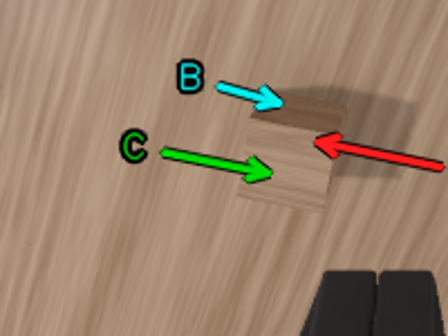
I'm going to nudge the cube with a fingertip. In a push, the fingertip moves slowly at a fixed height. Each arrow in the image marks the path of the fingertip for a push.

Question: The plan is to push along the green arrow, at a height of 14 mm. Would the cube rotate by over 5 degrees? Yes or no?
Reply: Yes

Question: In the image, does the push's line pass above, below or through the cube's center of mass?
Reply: Below it

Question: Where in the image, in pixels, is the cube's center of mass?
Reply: (294, 149)

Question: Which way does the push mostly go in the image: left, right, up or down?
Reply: right

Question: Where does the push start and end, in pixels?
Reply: From (164, 152) to (267, 173)
